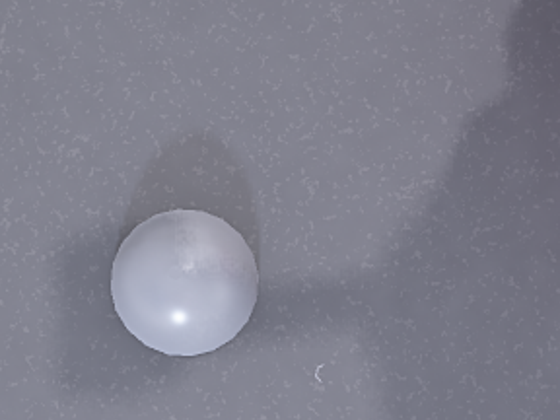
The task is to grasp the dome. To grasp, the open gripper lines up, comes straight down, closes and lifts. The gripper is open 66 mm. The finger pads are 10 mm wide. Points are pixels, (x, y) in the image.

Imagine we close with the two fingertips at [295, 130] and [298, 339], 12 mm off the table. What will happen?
The fingers miss it, and close on air.
